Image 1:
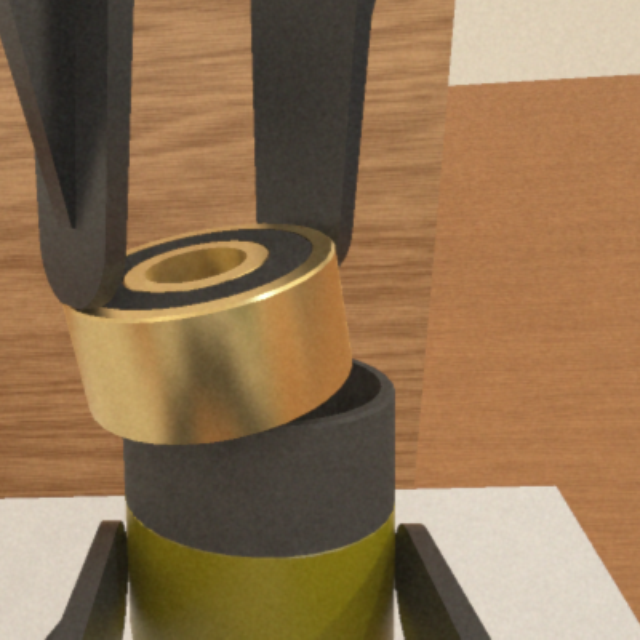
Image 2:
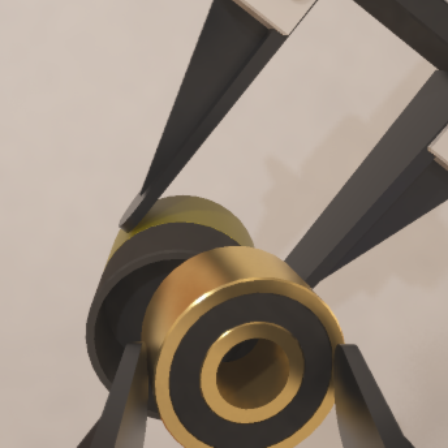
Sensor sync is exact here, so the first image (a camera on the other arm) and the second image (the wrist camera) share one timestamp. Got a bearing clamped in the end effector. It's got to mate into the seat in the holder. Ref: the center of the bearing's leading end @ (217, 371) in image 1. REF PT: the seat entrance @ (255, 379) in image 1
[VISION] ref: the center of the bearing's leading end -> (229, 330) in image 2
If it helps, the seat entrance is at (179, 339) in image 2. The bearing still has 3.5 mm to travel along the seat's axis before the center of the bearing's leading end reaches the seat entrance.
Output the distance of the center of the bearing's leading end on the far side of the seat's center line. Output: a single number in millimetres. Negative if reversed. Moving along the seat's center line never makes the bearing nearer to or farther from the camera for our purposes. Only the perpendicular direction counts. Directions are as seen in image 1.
-8.4

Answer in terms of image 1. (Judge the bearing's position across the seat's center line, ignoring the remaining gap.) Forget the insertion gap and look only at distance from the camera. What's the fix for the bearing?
Move it away from the camera.

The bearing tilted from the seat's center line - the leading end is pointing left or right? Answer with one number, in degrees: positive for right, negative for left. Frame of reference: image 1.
9

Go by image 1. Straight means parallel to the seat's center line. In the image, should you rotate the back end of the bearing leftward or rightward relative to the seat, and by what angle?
Rightward, 9°

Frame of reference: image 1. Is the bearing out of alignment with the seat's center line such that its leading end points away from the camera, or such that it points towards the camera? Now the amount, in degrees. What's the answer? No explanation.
away, 9 deg

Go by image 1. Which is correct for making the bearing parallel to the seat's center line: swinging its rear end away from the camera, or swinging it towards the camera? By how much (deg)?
away, 9 deg
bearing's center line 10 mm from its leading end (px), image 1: (201, 291)
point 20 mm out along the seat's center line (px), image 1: (252, 222)
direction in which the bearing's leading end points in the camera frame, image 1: [0.20, 0.95, 0.25]
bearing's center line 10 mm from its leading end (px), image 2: (246, 362)
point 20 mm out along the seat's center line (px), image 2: (175, 413)
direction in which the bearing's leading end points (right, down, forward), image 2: [-0.19, -0.16, 0.97]
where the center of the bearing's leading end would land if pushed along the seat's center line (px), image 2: (228, 320)
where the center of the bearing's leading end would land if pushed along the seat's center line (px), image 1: (218, 401)
